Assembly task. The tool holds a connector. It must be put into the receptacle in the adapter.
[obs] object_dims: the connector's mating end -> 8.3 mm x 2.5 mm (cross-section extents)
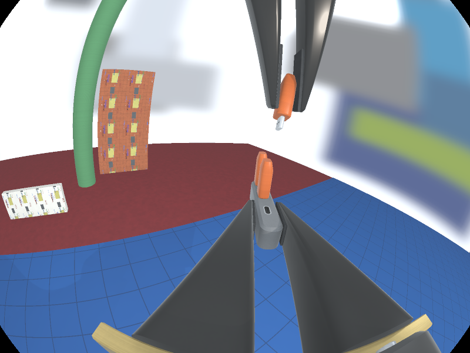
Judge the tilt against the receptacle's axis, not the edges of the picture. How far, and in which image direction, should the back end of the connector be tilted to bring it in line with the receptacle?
5° to the left
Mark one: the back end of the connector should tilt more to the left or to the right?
left
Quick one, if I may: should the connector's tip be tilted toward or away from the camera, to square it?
Away
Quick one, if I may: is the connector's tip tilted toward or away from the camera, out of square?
Toward
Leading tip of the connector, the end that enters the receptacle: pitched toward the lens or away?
Toward the lens
